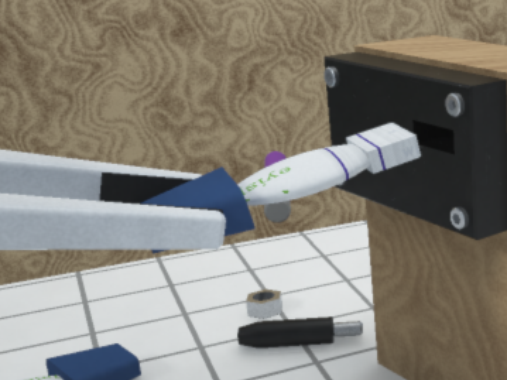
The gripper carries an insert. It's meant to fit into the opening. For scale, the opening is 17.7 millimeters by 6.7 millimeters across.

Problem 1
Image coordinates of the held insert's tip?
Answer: [406, 139]
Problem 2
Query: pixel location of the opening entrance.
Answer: [433, 136]
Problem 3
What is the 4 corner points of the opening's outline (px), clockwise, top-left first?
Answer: [412, 119], [453, 130], [454, 154], [413, 143]
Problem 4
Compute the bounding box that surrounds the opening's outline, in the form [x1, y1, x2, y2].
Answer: [412, 119, 454, 154]
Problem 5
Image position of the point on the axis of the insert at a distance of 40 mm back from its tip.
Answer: [255, 191]
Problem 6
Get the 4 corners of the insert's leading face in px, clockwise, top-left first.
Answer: [393, 123], [415, 135], [420, 155], [398, 142]
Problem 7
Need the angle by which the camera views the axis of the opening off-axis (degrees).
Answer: 53°
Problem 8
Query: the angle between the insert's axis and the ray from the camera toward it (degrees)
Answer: 73°
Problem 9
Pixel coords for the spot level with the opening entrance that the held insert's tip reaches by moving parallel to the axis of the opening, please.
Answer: [444, 130]
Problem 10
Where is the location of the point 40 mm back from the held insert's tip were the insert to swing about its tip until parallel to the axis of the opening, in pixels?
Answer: [265, 170]
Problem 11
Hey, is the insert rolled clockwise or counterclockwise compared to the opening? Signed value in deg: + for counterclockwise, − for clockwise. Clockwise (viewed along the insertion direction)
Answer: 2
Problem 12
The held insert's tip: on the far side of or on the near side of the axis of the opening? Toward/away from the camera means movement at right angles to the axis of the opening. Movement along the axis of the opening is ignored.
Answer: Near side
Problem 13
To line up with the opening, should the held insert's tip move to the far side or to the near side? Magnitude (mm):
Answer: Far side, 5.8 mm
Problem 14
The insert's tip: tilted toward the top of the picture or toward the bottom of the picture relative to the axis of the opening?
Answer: Up
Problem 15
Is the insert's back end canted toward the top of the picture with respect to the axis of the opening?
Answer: No
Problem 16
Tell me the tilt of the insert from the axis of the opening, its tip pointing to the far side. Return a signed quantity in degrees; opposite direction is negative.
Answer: -18
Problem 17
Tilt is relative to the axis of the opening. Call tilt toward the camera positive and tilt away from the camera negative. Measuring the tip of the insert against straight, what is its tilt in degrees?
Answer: +18°
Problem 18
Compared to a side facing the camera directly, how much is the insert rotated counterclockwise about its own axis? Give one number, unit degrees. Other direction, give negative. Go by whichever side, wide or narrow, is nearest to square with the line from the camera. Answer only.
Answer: -18
